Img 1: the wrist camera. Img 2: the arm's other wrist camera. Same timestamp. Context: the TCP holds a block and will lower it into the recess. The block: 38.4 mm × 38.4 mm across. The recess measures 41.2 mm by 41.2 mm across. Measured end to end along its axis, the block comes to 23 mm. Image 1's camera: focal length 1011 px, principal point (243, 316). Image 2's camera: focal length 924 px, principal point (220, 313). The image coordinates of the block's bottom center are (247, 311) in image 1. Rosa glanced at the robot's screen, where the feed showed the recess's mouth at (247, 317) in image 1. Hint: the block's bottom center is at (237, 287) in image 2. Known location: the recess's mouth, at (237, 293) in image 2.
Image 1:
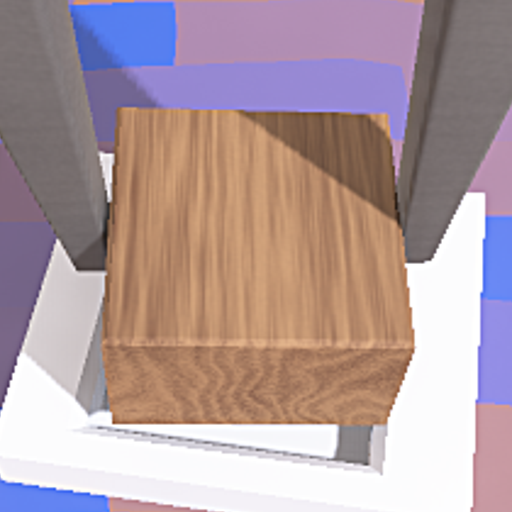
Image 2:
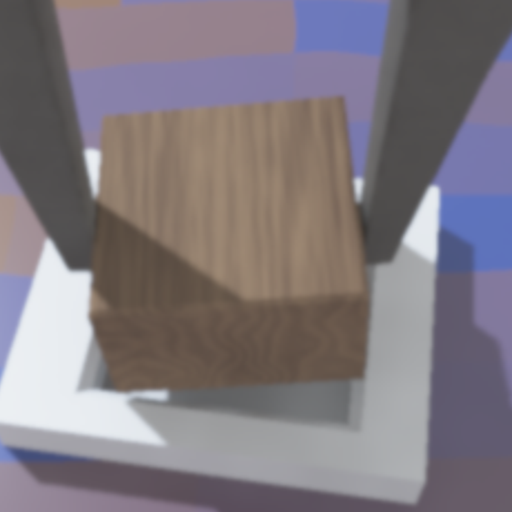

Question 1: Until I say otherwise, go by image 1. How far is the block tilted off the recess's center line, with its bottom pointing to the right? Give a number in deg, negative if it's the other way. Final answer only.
-4

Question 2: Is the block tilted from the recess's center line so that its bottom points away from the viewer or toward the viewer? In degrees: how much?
away, 1°

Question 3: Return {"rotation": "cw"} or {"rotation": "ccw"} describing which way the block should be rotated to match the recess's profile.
{"rotation": "cw"}

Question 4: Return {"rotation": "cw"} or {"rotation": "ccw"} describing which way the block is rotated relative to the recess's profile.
{"rotation": "ccw"}

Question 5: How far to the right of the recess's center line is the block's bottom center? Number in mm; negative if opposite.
0.0

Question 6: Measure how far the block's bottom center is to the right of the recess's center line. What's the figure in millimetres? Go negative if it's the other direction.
0.0
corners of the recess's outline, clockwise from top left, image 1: (143, 197), (394, 225), (370, 460), (82, 420)
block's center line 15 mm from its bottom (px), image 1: (252, 253)
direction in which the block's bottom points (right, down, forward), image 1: [-0.05, 0.52, 0.85]
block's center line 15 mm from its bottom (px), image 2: (229, 232)
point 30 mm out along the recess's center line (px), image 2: (235, 175)
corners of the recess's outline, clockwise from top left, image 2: (142, 186), (369, 211), (349, 419), (89, 384)
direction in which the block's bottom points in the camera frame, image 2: [0.10, 0.54, 0.83]
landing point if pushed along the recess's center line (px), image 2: (237, 293)
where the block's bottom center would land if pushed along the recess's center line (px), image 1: (247, 317)
